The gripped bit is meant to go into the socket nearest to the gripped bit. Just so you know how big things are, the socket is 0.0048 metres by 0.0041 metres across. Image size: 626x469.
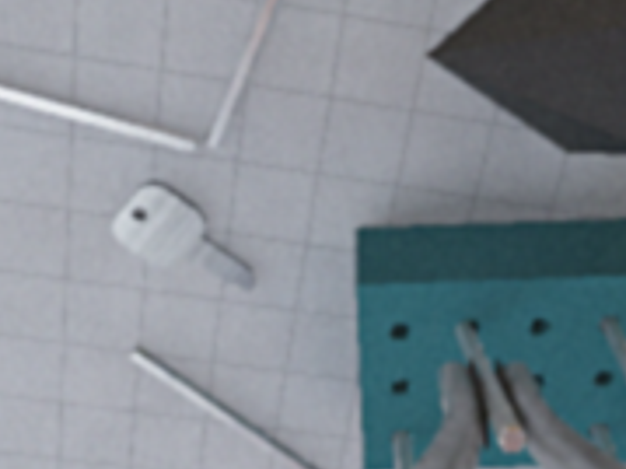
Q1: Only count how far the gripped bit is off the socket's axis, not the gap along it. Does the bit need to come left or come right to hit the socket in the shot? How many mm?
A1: Right, 1 mm
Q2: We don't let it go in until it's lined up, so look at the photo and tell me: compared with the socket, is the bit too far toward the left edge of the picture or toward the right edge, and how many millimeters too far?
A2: Toward the left edge, 1 mm
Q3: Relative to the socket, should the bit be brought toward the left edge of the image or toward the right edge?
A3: It should be brought toward the right edge.
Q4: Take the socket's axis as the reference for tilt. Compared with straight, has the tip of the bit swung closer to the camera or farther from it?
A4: farther
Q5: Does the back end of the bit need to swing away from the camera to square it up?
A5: Yes
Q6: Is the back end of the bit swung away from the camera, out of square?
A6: No
